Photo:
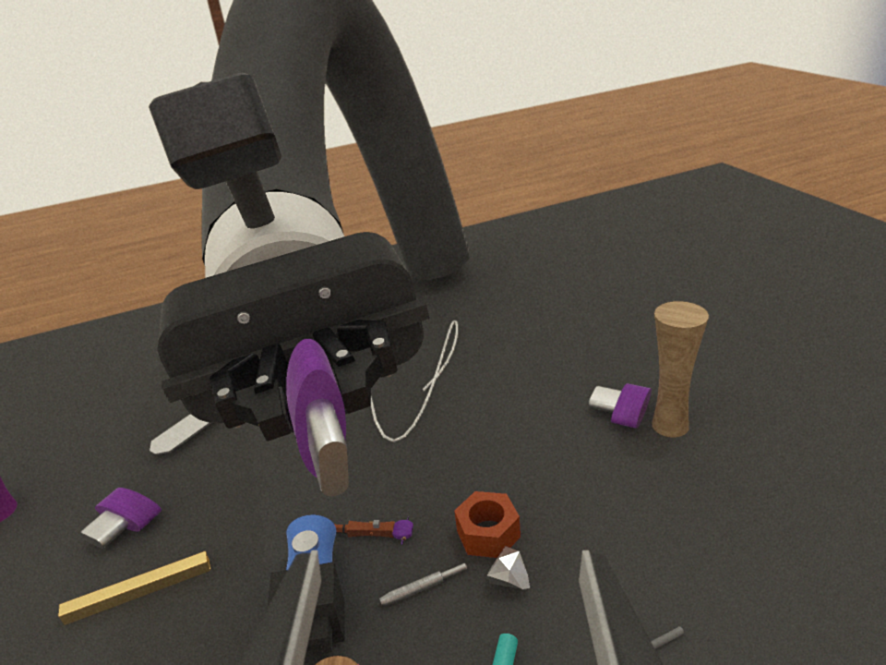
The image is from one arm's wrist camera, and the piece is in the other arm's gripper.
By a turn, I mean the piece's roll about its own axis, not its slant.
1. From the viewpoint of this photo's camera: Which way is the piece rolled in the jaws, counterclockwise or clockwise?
clockwise
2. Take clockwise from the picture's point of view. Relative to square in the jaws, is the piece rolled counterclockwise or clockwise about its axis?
clockwise
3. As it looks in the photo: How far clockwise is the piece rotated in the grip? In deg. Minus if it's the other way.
12
